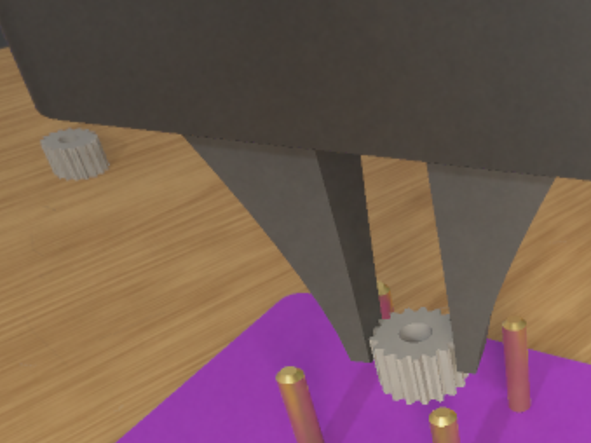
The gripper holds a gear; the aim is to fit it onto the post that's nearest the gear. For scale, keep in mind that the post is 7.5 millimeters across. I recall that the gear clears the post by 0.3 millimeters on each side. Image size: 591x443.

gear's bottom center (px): (424, 377)
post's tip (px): (442, 412)
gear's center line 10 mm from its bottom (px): (418, 345)
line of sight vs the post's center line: 49°
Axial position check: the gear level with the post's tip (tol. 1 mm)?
no
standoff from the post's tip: 12.7 mm
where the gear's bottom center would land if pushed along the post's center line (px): (430, 414)
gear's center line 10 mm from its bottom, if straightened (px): (419, 345)
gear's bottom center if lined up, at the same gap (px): (436, 375)
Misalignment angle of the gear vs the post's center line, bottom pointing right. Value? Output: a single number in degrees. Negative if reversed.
1
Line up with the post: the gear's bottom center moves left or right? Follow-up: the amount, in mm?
right, 3.0 mm
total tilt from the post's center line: 1°
